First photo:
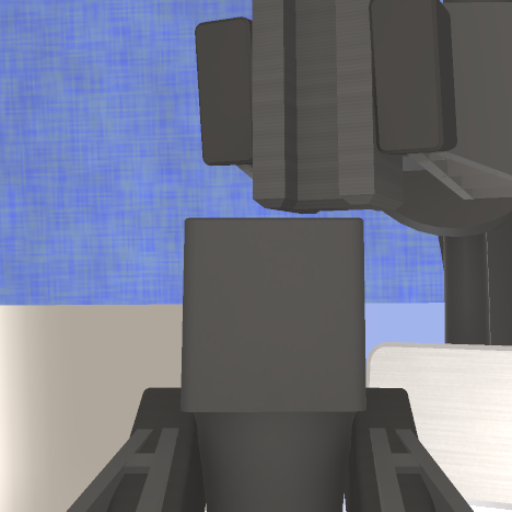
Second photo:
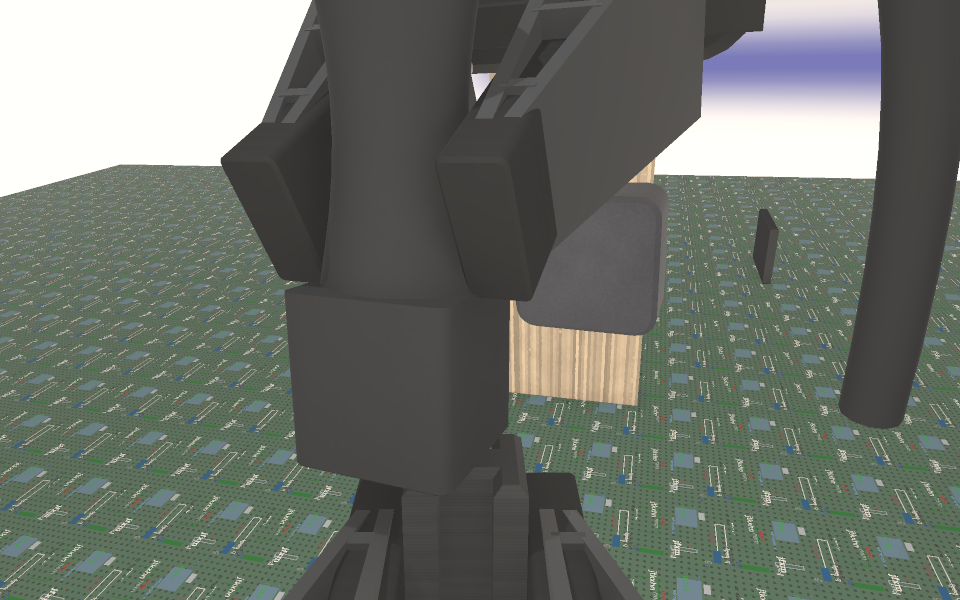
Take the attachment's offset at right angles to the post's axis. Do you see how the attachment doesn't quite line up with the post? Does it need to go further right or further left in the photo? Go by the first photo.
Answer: It needs to go further right.
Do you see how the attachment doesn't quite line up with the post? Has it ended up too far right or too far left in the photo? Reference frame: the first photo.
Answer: It's ended up too far left.
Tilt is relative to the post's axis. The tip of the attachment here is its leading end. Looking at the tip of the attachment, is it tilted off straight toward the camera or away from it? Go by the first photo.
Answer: Away
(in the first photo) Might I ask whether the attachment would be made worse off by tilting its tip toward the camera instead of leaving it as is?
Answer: No
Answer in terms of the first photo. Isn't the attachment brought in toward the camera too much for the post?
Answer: No
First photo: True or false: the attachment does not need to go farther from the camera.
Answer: True
